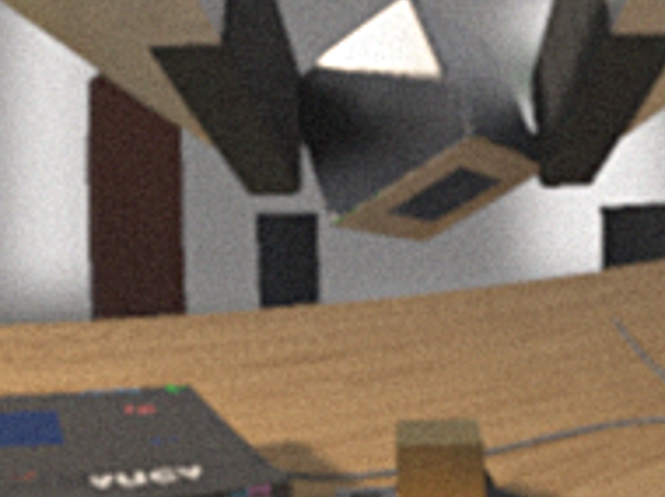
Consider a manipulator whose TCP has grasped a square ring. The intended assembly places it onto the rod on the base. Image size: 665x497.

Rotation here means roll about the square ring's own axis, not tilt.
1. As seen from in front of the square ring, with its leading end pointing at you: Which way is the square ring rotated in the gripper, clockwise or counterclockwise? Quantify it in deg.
34° counterclockwise

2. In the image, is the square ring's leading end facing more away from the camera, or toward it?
toward

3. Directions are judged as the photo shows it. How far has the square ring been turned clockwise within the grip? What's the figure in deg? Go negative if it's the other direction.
-34
